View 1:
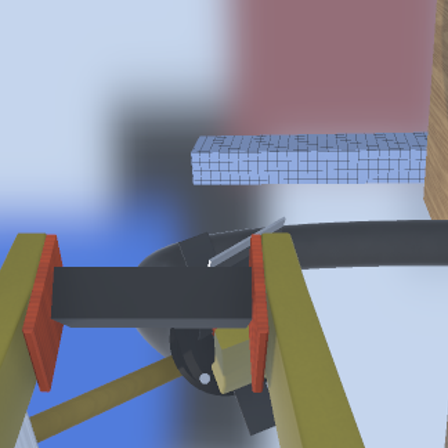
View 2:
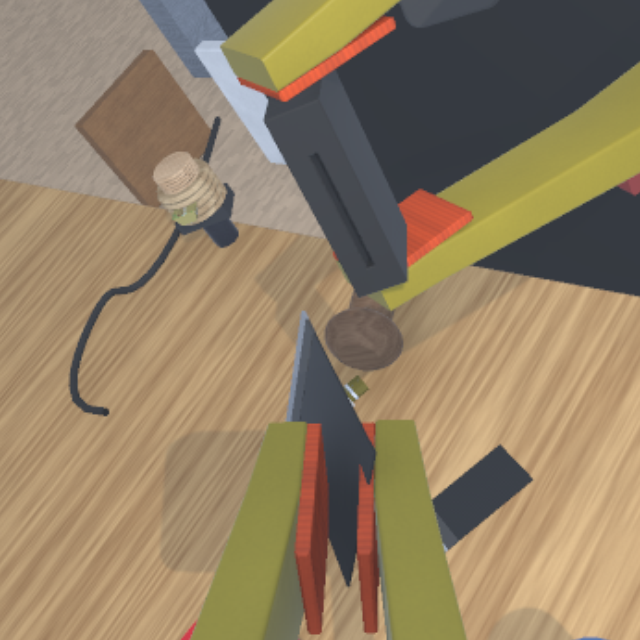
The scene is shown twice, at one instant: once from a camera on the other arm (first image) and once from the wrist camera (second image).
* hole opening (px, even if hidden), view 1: (165,305)
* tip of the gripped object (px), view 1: (248,238)
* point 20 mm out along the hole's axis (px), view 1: (169,313)
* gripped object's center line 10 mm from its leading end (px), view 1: (244,257)
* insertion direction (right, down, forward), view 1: [0.01, -0.26, -0.97]
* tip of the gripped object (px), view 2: (295,369)
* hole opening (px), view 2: (343,213)
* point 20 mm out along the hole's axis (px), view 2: (338,272)
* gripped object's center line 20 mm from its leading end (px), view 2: (316,419)
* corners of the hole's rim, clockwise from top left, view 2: (309,156), (317,153), (374,265), (367,268)
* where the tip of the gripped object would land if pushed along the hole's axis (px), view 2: (300,325)
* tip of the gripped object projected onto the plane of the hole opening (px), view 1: (251,226)
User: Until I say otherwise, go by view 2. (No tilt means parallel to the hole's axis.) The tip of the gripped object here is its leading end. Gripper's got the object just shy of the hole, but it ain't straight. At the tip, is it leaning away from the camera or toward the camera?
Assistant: Away
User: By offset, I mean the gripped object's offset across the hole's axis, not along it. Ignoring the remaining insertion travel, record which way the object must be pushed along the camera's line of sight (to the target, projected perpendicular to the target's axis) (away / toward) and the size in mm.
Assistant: Toward, 29.0 mm
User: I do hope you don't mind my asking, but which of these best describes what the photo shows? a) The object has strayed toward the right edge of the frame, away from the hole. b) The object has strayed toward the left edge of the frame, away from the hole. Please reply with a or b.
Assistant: b
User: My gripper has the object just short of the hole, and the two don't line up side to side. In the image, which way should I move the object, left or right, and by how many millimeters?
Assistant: Right, 6.4 mm
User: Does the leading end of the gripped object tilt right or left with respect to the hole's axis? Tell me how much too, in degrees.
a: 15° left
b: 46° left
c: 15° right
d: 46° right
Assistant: a
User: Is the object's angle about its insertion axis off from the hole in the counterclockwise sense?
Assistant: No.
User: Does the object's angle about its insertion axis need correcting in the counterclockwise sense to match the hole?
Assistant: Yes.
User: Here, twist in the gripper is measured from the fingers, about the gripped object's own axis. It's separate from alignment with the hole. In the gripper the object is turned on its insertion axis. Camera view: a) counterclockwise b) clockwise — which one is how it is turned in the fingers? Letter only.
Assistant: b
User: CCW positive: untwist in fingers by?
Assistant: +12°
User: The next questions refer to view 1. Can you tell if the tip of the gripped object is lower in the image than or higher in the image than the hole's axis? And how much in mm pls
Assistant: 20.1 mm higher
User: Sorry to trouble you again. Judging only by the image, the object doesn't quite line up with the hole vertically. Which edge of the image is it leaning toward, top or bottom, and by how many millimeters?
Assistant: Top, 20.1 mm
